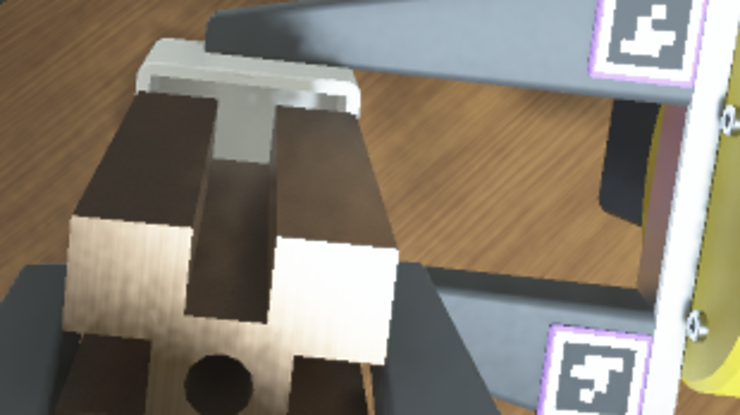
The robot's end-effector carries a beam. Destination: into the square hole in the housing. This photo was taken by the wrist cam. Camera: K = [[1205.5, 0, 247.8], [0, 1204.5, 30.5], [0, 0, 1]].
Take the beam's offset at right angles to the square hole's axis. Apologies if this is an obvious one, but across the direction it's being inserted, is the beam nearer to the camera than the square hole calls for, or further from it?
nearer

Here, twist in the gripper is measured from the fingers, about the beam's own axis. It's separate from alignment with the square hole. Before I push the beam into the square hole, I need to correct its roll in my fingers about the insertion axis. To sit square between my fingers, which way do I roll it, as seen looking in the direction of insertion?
Counterclockwise
